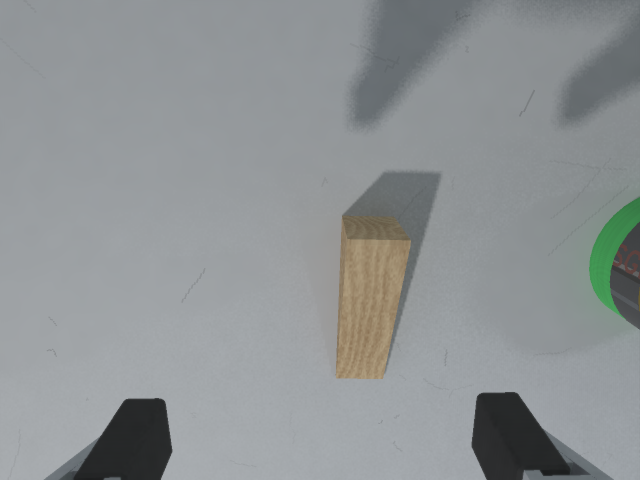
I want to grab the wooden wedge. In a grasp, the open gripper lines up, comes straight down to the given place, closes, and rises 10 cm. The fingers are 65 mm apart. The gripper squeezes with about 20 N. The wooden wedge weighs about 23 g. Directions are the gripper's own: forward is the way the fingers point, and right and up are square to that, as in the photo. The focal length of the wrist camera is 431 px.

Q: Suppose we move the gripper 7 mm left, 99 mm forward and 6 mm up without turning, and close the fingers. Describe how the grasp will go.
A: A finger hits the wooden wedge on the way in.

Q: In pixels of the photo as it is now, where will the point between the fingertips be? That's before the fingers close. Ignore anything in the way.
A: [301, 250]

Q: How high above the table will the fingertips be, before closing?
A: 12 mm

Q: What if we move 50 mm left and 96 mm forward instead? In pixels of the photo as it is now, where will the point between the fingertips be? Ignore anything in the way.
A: [200, 268]

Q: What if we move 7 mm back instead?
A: [322, 448]

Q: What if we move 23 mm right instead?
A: [428, 421]

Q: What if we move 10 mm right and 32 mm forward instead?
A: [355, 344]
